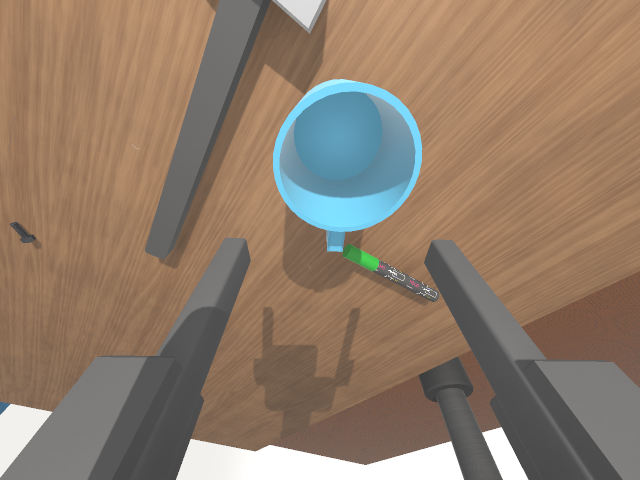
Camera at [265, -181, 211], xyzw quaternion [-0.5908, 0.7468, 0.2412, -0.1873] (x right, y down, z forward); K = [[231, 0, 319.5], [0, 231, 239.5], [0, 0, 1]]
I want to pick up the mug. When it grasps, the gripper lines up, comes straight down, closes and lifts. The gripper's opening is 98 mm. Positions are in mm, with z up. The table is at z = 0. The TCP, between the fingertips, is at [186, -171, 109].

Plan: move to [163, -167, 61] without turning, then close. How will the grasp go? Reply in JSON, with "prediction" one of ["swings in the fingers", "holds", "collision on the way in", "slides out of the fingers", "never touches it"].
{"prediction": "holds"}
